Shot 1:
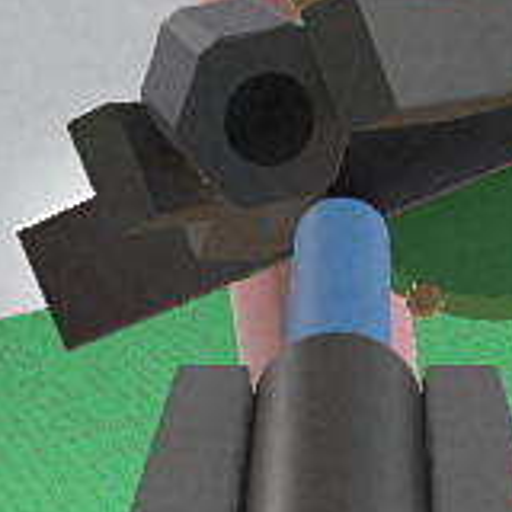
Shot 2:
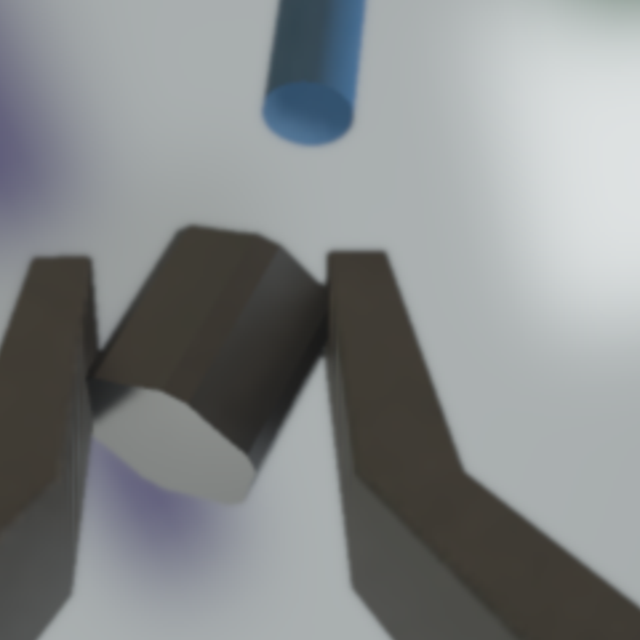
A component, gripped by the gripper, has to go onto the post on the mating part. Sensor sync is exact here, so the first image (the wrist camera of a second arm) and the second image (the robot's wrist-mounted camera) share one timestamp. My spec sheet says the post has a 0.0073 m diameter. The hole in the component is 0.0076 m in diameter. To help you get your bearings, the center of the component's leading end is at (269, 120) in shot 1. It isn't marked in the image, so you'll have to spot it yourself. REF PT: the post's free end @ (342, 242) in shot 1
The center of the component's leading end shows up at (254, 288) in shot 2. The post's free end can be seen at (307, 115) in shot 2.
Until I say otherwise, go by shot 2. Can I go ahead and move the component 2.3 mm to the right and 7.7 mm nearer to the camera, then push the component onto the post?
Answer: Not yet. Swing the component's rear end 19 deg to the right and 2 deg nearer to the camera, pivoting on its leading end. Then make that move, and push it straight on.
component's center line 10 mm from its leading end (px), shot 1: (240, 95)
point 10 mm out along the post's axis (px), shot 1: (343, 190)
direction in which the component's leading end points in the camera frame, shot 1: [0.29, 0.44, -0.85]
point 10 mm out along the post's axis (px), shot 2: (294, 215)
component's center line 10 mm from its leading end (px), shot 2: (197, 386)
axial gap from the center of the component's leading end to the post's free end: 11.6 mm
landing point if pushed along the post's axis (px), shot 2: (271, 174)
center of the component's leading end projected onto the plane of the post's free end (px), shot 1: (262, 175)

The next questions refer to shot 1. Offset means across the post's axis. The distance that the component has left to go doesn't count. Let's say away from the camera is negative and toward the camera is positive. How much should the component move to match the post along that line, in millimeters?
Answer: -4.8 mm

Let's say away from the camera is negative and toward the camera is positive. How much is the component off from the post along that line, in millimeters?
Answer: +4.8 mm

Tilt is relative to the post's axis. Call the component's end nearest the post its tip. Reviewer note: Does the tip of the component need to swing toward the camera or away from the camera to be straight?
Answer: The tip needs to swing 10° away from the camera.

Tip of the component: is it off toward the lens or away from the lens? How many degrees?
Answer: Toward the lens, 10°
